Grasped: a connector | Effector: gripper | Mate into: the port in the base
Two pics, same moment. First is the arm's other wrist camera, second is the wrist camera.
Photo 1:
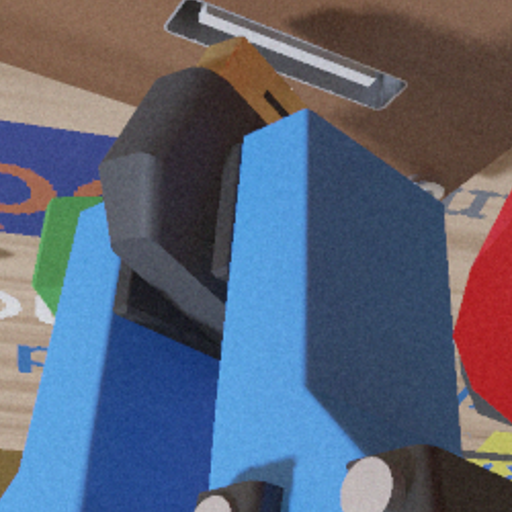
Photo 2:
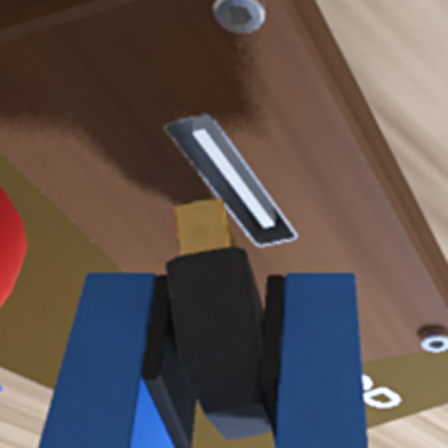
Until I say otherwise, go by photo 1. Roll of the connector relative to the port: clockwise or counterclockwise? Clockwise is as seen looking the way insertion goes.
Clockwise
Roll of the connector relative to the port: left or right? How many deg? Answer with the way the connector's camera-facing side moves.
19.7° right
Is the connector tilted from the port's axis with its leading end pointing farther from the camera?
Yes
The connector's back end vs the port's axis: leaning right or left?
Left
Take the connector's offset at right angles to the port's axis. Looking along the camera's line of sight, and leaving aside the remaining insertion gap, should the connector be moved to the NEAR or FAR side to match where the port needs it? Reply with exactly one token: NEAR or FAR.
FAR
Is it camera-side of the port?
Yes.
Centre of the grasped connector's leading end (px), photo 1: [305, 128]
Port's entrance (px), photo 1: [290, 57]
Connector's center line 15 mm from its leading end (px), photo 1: [250, 231]
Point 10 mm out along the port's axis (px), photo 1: [285, 127]
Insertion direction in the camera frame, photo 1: [-0.01, -0.85, 0.53]
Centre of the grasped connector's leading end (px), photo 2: [213, 240]
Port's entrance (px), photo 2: [235, 186]
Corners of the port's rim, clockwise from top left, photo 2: [164, 126], [208, 114], [296, 237], [258, 245]
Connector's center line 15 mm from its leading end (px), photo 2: [230, 345]
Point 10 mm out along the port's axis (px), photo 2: [229, 242]
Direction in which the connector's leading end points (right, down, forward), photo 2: [-0.20, -0.94, 0.28]
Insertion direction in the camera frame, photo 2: [0.00, -0.84, 0.54]
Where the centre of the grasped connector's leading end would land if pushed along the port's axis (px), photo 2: [220, 180]
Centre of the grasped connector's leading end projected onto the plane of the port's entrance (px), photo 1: [310, 55]
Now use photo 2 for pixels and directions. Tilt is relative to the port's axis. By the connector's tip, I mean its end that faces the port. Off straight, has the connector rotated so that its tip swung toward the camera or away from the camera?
Toward the camera
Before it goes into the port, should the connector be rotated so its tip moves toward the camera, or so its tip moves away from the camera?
It should be rotated so its tip moves away from the camera.
